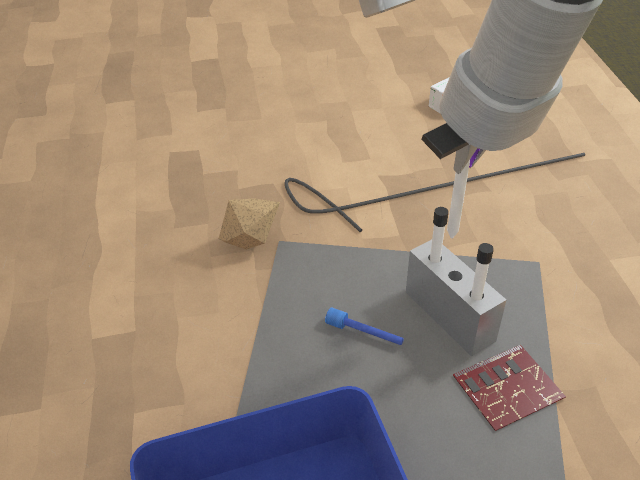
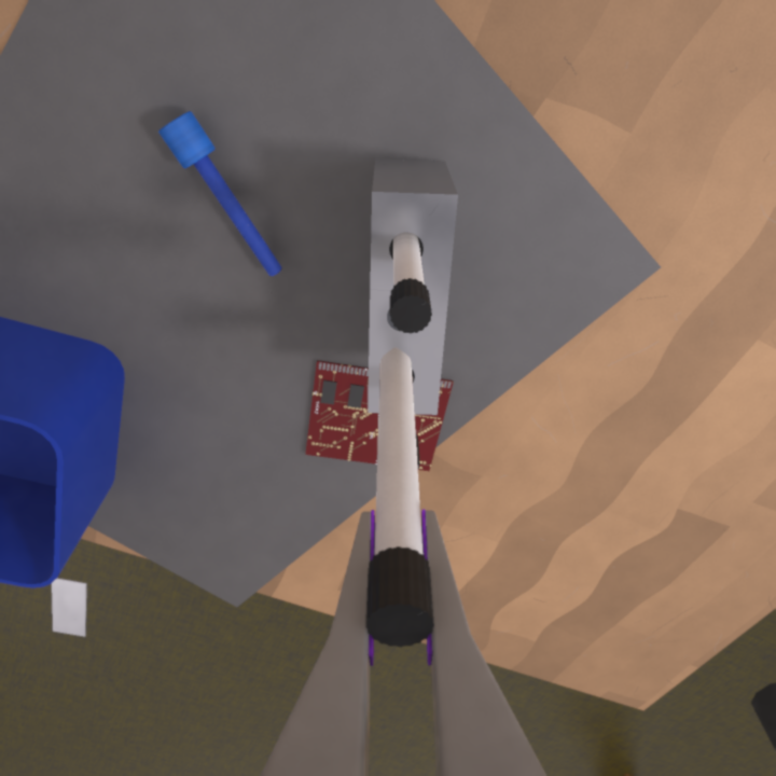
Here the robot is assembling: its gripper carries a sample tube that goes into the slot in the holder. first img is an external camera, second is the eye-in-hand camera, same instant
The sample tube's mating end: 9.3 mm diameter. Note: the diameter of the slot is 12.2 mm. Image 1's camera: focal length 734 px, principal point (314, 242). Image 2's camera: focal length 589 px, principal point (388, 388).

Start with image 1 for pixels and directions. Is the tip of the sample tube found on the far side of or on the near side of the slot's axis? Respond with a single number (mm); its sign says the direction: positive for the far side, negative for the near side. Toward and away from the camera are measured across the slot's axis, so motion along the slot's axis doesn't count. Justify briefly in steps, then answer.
Image 1: tip at (451, 237), slot at (455, 275)
Image 2: tip at (395, 350), slot at (402, 317)
Let g be the gap along the axis, d the offset away from image 1's camera, and s the offset to the right in image 1
s ≈ -8.0 mm
In image 1 it looks 30.5 mm out along the axis: 0.7 g + 0.72 d + 0.01 s = 30.5
In image 2 it looks 10.3 mm out along the axis: 0.43 g - 0.55 d + 0.72 s = 10.3
Solving: g = 40.9 mm, d = 2.7 mm
Final answer: 2.7

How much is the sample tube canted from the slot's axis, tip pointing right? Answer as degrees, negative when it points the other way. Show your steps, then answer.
Tip at (451, 237)
50 mm back along its center line: (459, 190)
If it were straight, that would be at (459, 190)
The difference has a component of 0.0 px left
At about 1.32 px/mm, that's 0.0 / 1.32 = 0.0 mm
Its tail end leans asin(0.0 / 50) = 0° that way
Final answer: 0

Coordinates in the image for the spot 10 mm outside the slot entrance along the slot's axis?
(456, 267)

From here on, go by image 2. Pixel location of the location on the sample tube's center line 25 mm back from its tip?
(396, 394)

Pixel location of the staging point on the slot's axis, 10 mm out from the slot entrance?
(403, 328)

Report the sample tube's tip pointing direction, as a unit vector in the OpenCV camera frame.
[0.00, -0.53, 0.85]

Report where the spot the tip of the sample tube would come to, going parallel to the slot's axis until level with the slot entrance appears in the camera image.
(394, 297)

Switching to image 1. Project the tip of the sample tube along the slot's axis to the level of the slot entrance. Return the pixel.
(446, 272)

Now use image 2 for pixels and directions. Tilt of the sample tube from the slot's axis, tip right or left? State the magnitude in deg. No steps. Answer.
0 degrees
